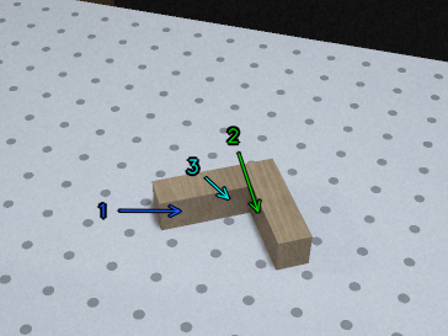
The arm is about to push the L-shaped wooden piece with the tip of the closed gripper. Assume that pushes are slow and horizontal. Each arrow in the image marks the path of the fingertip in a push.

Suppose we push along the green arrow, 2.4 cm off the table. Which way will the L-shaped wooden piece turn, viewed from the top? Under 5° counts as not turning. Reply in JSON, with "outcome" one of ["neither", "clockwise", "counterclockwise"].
{"outcome": "clockwise"}

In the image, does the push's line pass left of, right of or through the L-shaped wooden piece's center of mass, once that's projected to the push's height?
Right of it

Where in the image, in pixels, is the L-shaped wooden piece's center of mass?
(241, 205)

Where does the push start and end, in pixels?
From (238, 152) to (257, 211)
